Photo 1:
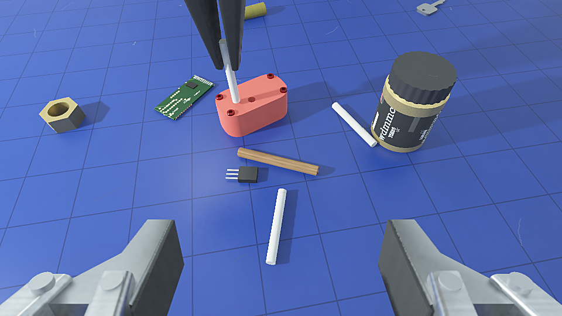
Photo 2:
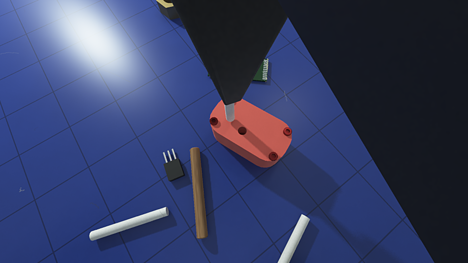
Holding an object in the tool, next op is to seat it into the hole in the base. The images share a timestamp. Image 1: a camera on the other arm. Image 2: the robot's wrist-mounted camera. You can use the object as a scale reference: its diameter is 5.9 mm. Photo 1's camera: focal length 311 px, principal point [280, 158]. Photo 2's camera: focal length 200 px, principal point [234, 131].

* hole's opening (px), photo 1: [251, 99]
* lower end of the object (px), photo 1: [236, 100]
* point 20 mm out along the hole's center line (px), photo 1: [249, 79]
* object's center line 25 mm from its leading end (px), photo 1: [230, 74]
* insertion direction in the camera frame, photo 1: [0.02, 0.59, 0.81]
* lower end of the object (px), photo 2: [230, 117]
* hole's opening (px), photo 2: [242, 130]
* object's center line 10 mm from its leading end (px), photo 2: [229, 111]
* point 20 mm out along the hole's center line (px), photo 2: [243, 119]
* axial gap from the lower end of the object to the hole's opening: 0.0024 m
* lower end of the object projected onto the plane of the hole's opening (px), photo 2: [230, 119]
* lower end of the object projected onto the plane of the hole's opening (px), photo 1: [236, 102]
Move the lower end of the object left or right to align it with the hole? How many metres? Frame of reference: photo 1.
0.0118 m right
